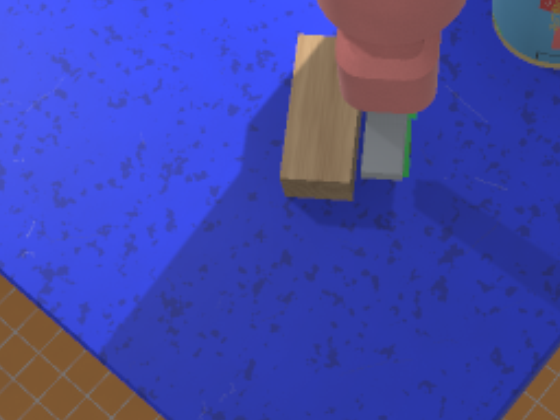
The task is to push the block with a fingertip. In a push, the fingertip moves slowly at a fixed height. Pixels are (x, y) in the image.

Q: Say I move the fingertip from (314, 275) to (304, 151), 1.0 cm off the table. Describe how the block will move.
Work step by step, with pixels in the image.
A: In the image, it goes mostly up.
The center of mass is at (325, 116).
The push's line passes left of the center of mass.
Pushing up, left of the center of mass, turns it clockwise.
Answer: It slides, and turns clockwise by about 5° (seen from above).
